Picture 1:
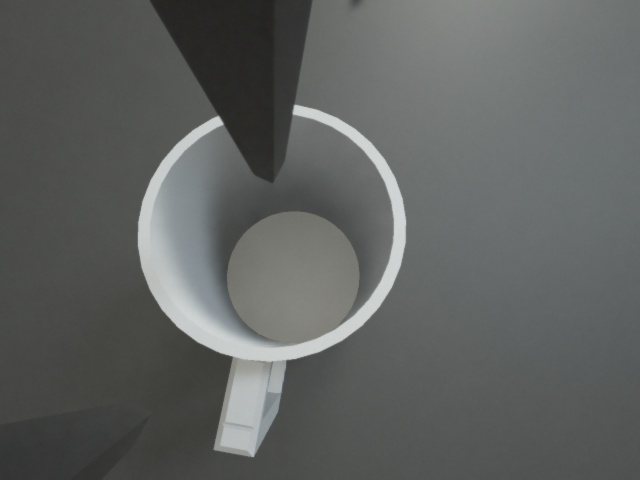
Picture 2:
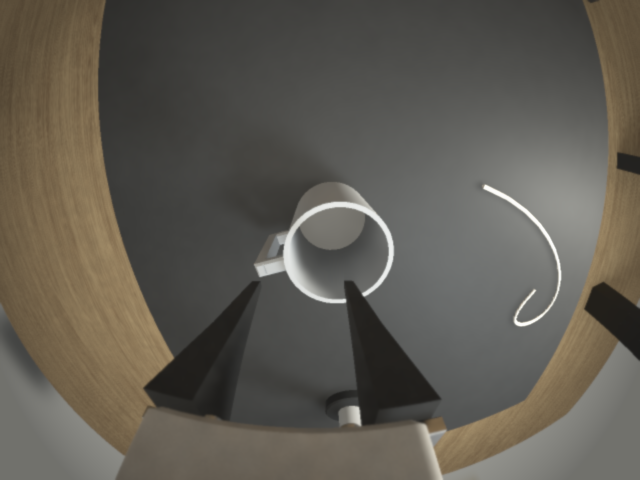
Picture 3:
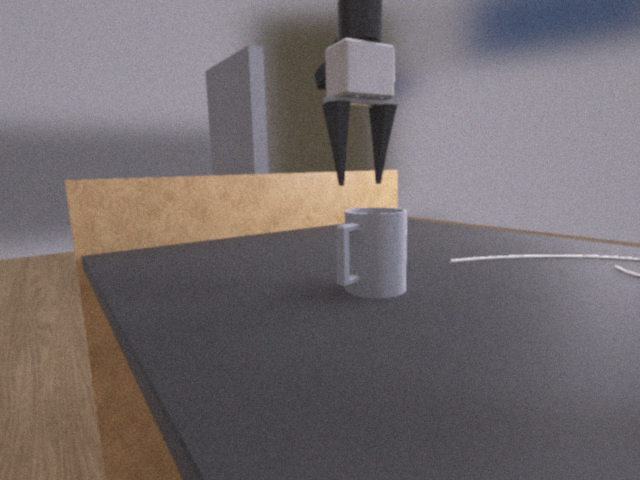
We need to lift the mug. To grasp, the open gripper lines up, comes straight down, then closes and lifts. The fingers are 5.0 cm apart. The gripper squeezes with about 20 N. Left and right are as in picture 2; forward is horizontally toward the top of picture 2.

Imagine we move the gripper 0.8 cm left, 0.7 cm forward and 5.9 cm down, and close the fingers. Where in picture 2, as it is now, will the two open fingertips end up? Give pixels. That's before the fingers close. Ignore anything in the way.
(265, 238) and (326, 238)

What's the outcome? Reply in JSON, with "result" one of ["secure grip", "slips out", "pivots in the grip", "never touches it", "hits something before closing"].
{"result": "secure grip"}

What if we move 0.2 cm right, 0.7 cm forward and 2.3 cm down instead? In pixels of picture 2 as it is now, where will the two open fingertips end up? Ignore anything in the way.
(269, 258) and (343, 257)

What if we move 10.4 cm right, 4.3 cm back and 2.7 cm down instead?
(404, 311) and (456, 305)

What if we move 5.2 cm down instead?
(274, 250) and (337, 249)

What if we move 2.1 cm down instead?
(267, 268) and (341, 267)

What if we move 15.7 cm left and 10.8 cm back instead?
(132, 365) and (169, 374)

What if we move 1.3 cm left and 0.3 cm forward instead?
(240, 279) and (323, 279)

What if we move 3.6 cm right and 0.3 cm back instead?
(320, 288) and (400, 285)

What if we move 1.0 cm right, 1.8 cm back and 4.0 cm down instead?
(286, 278) and (351, 277)
